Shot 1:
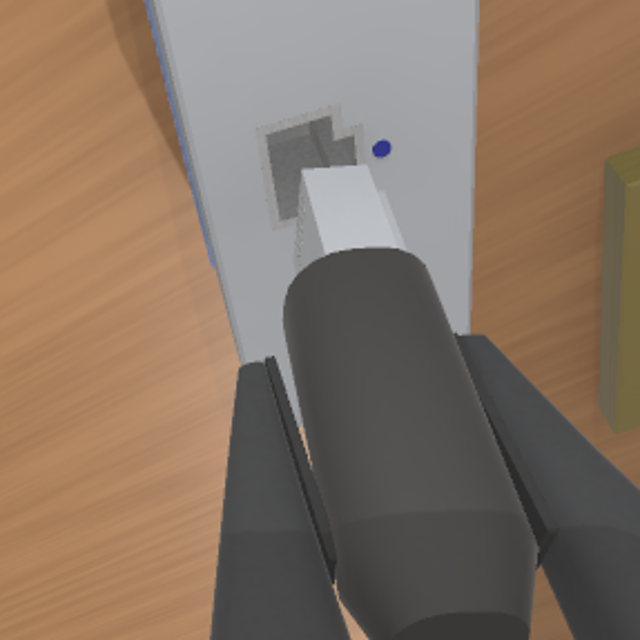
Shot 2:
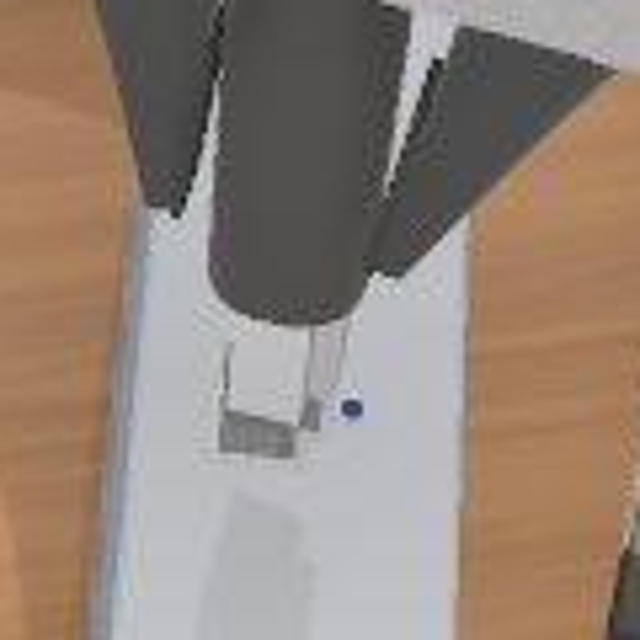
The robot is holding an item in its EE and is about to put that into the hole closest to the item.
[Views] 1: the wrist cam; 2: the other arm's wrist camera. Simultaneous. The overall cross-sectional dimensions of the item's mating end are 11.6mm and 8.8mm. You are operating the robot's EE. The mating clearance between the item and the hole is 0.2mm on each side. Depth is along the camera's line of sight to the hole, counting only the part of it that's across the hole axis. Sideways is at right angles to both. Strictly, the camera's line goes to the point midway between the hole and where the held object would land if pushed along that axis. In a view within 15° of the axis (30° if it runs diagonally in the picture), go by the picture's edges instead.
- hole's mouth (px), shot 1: (304, 170)
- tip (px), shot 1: (328, 213)
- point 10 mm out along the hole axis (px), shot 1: (326, 224)
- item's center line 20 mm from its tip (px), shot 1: (364, 337)
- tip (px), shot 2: (278, 367)
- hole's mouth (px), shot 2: (260, 400)
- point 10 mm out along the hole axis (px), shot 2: (274, 343)
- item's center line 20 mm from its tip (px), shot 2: (294, 228)
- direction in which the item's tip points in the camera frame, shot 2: [0.07, 0.51, 0.86]
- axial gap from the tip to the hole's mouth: 7.3 mm
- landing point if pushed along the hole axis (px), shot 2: (267, 408)
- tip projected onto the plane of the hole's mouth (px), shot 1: (311, 174)
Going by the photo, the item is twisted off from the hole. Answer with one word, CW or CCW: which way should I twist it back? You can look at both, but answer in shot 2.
CCW
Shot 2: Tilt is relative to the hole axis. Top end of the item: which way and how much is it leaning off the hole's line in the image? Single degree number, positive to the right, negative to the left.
-5°
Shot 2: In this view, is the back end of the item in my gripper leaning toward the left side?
Yes
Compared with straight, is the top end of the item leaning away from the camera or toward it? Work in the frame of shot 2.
Away
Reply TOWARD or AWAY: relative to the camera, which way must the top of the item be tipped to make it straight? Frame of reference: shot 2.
TOWARD
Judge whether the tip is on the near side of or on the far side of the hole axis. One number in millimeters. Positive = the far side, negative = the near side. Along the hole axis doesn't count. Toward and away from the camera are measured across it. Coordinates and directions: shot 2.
-0.7
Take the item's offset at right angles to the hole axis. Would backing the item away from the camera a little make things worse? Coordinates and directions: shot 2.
No
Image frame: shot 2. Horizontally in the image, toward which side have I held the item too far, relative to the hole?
The right.
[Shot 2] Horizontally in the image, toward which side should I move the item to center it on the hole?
The left.
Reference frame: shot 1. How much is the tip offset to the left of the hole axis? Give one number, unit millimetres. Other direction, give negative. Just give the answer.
-0.6
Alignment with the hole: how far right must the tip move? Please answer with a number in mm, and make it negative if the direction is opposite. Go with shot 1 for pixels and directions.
-0.6
